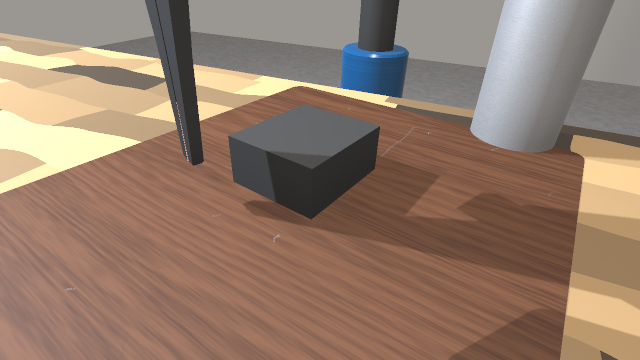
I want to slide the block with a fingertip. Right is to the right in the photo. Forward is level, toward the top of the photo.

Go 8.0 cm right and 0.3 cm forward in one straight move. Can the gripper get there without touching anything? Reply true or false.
false
